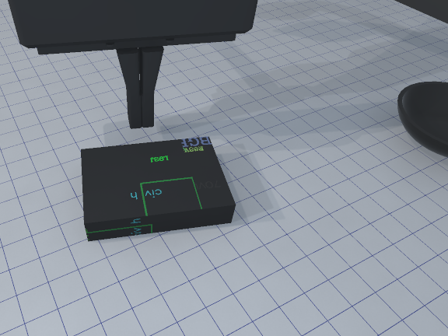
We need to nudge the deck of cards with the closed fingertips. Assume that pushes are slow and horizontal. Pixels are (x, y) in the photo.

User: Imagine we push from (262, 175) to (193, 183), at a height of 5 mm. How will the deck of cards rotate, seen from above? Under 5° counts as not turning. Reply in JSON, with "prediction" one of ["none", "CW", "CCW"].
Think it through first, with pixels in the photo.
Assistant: In the photo, it goes mostly left.
The center of mass is at (153, 184).
The push's line passes through the center of mass.
Pushing left, through the center of mass, slides it with almost no turn.
Answer: {"prediction": "none"}
